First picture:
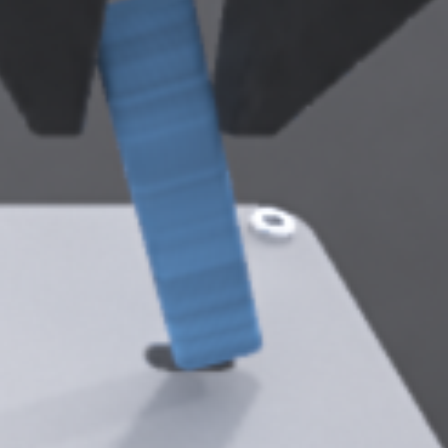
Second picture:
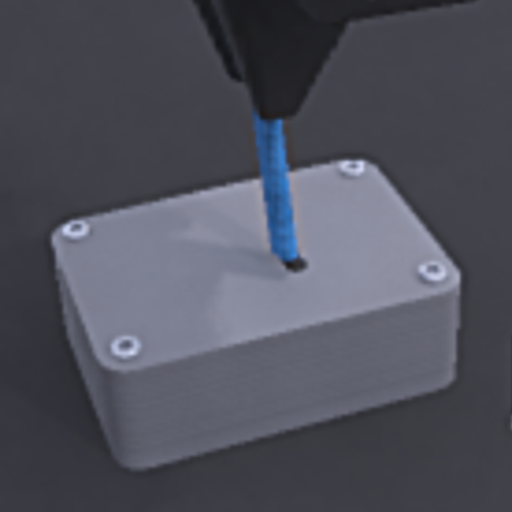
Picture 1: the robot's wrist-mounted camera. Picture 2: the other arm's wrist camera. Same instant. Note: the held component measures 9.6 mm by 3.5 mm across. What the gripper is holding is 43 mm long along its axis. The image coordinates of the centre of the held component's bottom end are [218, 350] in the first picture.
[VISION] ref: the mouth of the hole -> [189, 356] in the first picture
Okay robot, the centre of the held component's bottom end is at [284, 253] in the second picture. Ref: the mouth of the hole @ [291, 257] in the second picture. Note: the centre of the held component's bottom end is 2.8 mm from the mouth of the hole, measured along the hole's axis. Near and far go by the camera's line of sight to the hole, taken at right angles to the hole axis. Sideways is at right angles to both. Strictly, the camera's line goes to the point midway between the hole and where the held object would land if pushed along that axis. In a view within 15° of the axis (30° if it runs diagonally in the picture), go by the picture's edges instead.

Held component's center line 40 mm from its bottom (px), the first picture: [145, 37]
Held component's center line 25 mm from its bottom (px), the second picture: [268, 128]
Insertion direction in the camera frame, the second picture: [0.01, 0.74, 0.68]
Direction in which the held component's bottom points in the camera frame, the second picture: [0.11, 0.91, 0.40]
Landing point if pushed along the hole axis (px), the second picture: [284, 265]
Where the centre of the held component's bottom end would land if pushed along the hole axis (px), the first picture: [213, 369]

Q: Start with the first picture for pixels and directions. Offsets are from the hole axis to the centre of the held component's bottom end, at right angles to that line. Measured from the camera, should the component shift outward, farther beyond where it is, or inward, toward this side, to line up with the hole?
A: Outward

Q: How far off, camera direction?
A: 1.0 mm too close to the camera.

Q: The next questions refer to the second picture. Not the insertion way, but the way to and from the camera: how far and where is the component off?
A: 2.6 mm too close to the camera

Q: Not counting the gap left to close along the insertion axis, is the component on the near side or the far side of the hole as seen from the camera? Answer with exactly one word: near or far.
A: near
